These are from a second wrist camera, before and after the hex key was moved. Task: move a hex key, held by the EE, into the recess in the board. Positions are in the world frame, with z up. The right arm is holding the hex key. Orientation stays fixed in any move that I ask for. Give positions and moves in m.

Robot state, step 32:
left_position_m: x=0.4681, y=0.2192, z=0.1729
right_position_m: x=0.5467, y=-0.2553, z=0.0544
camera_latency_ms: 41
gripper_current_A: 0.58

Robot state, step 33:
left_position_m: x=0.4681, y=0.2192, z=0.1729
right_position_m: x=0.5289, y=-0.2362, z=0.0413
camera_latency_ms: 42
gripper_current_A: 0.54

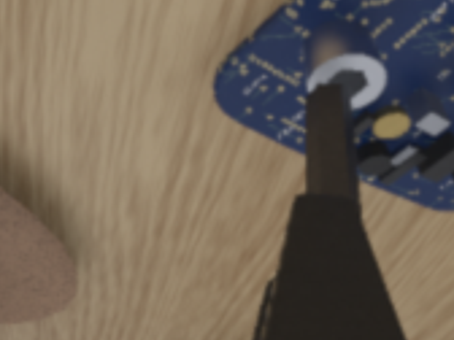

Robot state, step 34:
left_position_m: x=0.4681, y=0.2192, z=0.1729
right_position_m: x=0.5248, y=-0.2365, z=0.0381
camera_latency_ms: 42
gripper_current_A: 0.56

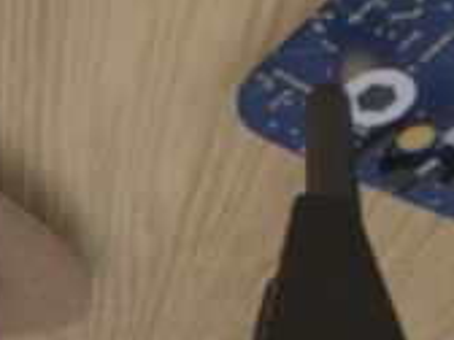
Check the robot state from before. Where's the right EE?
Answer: x=0.5248, y=-0.2365, z=0.0381
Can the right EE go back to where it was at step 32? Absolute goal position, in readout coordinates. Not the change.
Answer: x=0.5467, y=-0.2553, z=0.0544
